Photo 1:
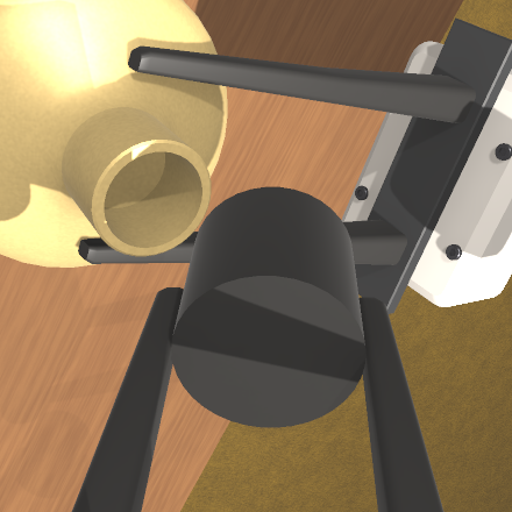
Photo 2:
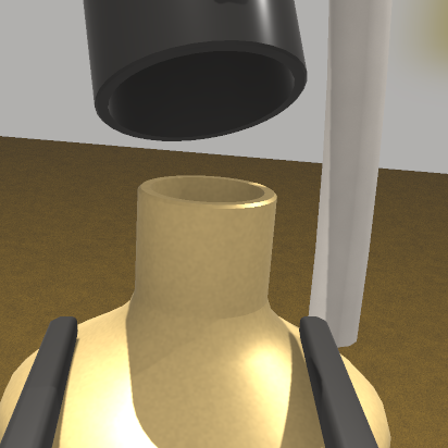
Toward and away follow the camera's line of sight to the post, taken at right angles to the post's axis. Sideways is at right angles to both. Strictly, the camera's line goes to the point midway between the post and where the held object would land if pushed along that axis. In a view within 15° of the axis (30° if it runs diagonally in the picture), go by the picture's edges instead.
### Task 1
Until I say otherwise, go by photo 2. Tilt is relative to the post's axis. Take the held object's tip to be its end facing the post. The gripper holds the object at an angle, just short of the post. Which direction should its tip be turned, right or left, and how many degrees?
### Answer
Left, 11 degrees
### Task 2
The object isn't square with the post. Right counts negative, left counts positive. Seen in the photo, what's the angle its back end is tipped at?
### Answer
11°
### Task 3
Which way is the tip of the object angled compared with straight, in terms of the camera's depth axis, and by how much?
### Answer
Toward the camera, 30°
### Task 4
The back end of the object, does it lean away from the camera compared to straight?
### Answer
Yes
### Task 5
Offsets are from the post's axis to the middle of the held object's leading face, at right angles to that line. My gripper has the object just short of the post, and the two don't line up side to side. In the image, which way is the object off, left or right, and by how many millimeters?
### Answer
Left, 2 mm
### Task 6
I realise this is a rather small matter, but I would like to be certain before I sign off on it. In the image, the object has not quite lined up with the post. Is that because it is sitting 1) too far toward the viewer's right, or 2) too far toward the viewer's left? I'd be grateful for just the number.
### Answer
2
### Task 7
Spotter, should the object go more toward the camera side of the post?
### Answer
No
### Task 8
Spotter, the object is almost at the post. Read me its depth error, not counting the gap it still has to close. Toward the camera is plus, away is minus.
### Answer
+17 mm
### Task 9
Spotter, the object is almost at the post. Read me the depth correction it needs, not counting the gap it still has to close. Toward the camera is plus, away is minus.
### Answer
-17 mm
